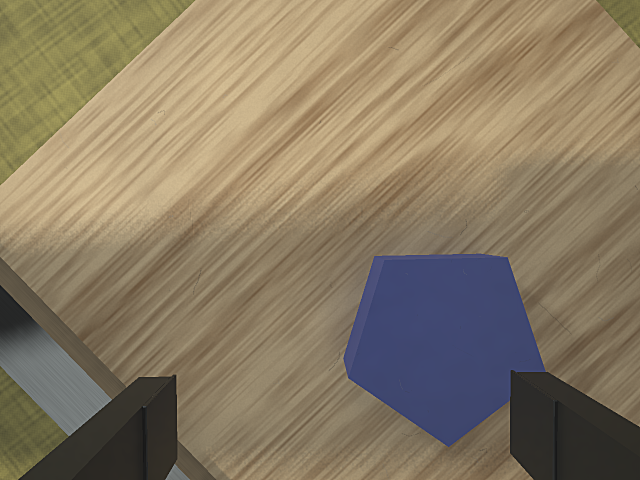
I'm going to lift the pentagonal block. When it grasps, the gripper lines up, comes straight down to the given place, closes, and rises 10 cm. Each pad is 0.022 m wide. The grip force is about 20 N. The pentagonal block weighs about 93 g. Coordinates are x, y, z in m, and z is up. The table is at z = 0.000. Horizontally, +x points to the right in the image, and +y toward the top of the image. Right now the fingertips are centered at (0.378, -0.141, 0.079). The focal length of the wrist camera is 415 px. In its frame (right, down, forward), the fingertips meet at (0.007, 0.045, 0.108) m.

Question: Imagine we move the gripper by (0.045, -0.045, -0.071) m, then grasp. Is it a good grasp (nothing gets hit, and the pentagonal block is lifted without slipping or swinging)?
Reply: No.
